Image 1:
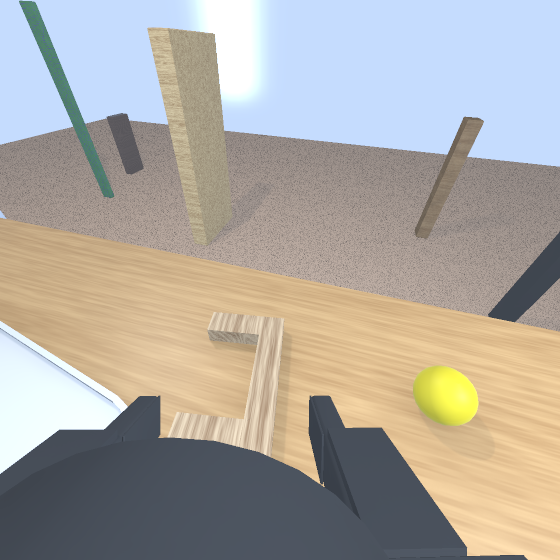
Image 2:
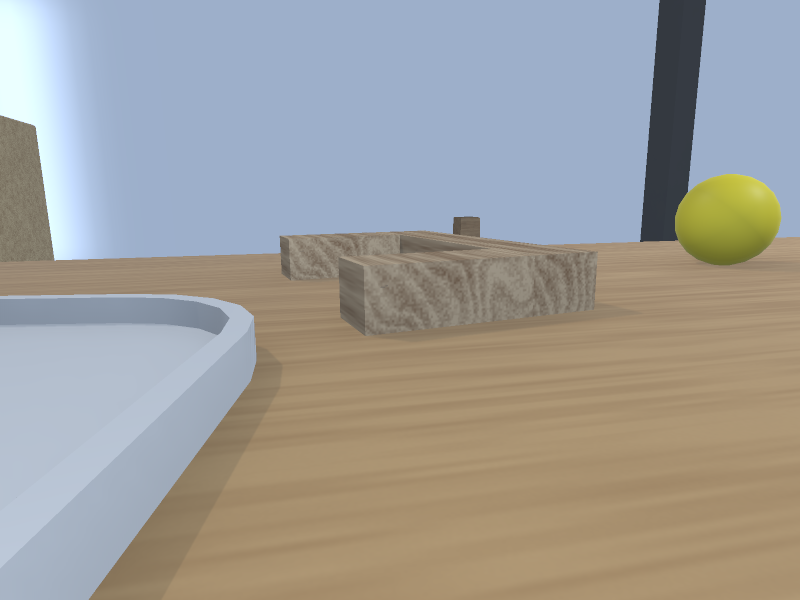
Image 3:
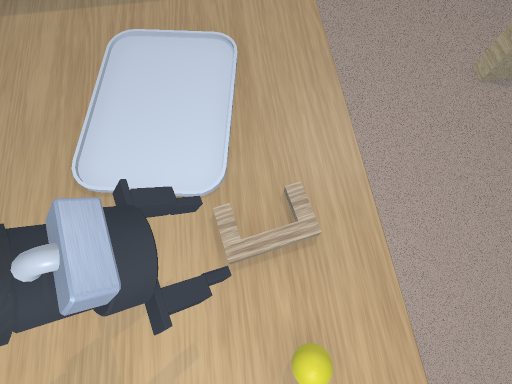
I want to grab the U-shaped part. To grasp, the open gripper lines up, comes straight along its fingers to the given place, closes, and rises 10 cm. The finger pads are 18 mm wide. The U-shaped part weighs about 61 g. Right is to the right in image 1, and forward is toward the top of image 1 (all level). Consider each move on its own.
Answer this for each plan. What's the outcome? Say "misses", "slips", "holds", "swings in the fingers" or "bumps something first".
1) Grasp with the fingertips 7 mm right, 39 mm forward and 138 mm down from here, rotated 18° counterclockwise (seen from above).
bumps something first
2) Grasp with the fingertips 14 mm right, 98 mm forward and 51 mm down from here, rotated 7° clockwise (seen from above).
misses
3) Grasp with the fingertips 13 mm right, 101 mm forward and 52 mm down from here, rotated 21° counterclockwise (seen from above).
misses
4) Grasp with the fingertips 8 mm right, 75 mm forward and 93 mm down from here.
holds
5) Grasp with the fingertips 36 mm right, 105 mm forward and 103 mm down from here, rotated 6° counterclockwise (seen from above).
bumps something first
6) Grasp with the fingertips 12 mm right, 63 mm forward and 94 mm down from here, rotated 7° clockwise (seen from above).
holds
